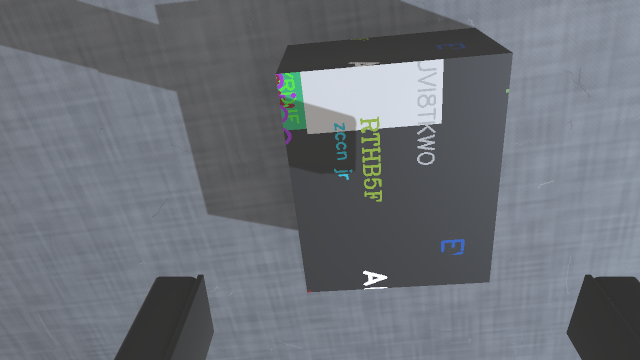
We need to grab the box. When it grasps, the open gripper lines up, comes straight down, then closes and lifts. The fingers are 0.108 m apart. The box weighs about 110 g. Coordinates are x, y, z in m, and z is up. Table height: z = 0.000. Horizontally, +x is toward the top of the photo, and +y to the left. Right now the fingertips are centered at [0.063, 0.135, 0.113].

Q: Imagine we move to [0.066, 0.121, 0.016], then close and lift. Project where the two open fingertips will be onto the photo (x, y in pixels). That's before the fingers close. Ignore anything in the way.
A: [284, 155] and [510, 153]

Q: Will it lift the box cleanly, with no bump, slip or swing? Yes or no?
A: Yes

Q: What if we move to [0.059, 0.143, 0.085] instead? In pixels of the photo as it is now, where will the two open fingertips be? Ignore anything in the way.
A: [206, 256] and [510, 256]

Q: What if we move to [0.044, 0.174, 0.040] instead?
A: [167, 219] and [401, 218]

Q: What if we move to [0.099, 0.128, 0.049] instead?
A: [254, 114] and [538, 110]

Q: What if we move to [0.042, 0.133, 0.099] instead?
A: [231, 318] and [545, 320]

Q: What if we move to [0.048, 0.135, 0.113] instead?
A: [214, 338] and [561, 339]
